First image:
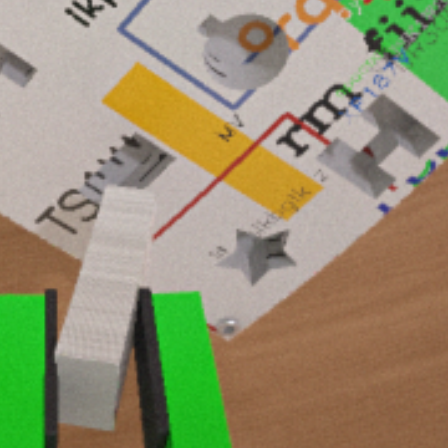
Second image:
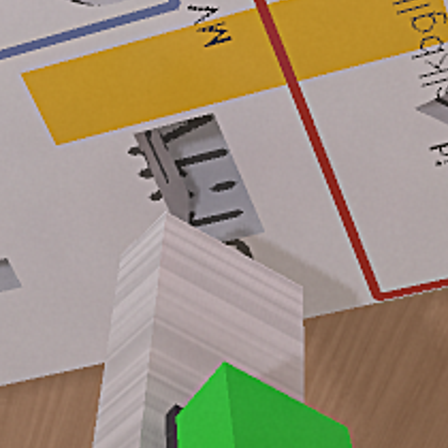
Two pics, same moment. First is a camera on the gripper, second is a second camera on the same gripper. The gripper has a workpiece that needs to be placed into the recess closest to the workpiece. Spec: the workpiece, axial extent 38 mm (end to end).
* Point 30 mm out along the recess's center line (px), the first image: [118, 289]
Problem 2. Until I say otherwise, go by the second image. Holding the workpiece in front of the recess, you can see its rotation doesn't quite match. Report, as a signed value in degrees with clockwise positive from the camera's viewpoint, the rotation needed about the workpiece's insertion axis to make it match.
+36 degrees
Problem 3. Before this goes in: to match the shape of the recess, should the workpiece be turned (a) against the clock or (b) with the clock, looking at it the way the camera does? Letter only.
b
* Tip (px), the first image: [129, 224]
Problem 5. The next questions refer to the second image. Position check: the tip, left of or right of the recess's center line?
Right
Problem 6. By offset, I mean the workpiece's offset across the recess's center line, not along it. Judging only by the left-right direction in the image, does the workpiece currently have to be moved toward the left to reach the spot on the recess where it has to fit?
Yes
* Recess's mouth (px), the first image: [125, 175]
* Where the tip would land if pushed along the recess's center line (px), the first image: [131, 178]
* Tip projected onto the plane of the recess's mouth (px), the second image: [210, 180]
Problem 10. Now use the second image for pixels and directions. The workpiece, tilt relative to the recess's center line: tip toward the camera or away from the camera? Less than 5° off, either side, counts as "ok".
Toward
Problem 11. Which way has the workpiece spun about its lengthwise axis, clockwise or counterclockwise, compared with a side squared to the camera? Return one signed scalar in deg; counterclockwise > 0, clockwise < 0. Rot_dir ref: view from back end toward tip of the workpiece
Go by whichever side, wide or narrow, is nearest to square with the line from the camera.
-32
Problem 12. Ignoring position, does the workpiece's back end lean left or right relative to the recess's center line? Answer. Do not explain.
Left
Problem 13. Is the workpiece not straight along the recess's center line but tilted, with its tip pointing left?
No
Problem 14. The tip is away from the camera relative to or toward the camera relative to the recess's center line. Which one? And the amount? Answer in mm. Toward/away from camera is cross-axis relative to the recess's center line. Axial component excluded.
Toward, 0.5 mm
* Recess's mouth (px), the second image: [200, 183]
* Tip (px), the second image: [211, 270]
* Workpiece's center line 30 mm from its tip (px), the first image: [96, 355]
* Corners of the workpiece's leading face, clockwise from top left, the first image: [106, 184], [157, 190], [150, 262], [103, 255]
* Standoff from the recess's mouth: 13.4 mm
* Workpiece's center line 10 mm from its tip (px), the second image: [205, 357]
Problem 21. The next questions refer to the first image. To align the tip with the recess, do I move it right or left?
Left
